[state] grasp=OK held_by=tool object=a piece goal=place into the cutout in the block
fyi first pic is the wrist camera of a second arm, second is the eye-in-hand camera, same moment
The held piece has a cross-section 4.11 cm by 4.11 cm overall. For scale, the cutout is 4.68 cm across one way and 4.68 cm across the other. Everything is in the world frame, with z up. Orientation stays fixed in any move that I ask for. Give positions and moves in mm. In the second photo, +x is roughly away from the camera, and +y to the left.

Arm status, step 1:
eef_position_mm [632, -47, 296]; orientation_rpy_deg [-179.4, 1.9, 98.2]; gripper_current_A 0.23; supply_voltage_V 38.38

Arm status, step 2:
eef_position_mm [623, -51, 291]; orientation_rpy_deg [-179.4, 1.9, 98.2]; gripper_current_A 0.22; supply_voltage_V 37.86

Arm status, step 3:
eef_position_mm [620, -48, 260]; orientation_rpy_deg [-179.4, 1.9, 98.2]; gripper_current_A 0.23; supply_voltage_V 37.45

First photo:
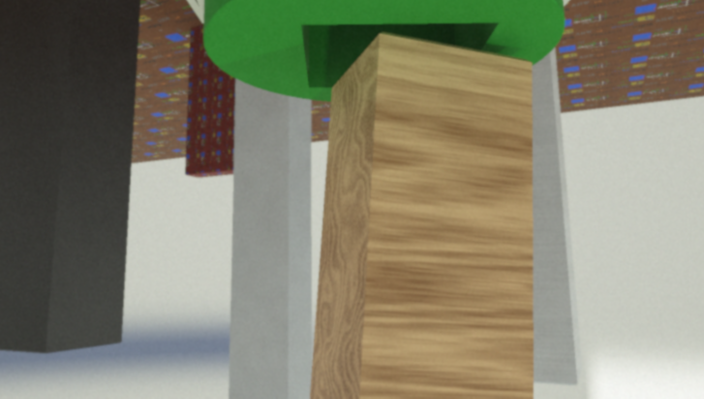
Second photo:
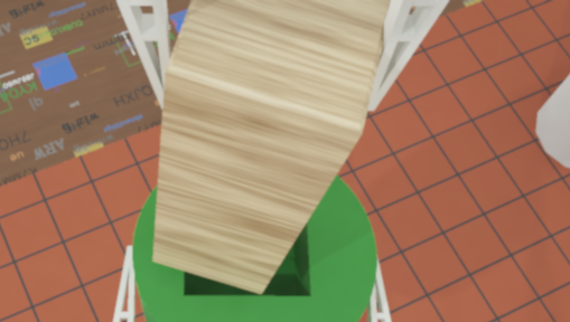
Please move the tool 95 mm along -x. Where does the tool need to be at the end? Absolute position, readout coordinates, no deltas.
[525, -48, 260]
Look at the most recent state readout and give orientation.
[-179.4, 1.9, 98.2]
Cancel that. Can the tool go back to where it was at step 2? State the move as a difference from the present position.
[3, -3, 31]
